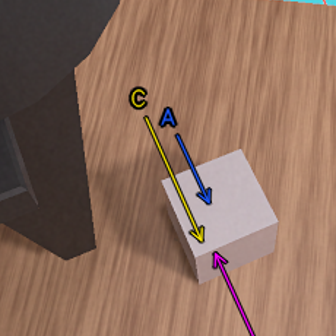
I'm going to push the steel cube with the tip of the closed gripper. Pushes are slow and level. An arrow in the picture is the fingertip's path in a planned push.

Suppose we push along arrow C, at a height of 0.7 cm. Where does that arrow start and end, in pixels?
From (146, 117) to (201, 240)

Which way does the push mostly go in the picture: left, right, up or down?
down

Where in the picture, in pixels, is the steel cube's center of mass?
(219, 217)

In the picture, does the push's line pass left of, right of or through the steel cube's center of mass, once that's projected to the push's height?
Left of it

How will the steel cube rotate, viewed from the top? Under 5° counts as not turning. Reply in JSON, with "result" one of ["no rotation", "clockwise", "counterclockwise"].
{"result": "counterclockwise"}
